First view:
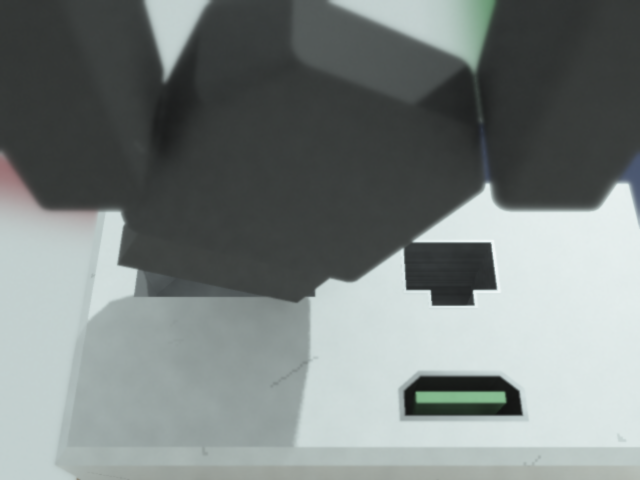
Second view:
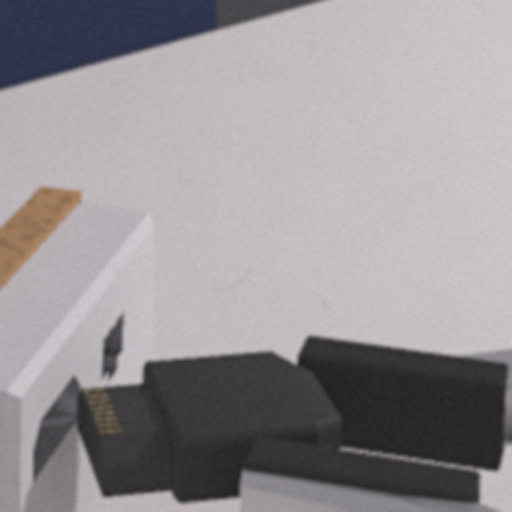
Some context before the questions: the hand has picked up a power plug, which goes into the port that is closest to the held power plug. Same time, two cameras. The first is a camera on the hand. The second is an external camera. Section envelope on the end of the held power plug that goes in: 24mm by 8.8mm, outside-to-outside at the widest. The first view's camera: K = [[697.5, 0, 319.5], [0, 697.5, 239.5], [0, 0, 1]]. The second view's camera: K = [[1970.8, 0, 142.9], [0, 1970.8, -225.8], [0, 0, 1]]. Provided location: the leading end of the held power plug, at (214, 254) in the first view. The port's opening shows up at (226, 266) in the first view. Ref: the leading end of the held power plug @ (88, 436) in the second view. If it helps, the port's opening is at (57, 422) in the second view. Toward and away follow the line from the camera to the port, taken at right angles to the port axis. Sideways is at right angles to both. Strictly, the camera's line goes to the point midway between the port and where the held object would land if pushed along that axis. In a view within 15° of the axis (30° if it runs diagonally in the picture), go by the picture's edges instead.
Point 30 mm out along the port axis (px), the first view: (191, 134)
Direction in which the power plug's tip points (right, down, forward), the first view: [-0.48, 0.41, 0.77]
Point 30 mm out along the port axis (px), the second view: (231, 450)
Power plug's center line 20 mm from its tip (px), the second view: (205, 425)
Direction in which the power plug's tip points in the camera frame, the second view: [-0.98, 0.02, -0.21]
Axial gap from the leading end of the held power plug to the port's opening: 5.8 mm
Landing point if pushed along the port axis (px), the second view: (55, 431)
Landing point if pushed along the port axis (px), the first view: (219, 274)
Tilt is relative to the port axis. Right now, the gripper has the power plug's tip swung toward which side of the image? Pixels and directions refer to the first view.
Left
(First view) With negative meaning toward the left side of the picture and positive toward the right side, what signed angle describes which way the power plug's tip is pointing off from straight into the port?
-27°
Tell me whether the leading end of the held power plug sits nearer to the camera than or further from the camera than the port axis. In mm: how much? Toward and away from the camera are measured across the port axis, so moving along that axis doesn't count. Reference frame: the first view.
0.9 mm nearer
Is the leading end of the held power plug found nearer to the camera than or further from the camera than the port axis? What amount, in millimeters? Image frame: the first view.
0.9 mm nearer
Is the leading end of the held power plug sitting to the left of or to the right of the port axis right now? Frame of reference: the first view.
Left
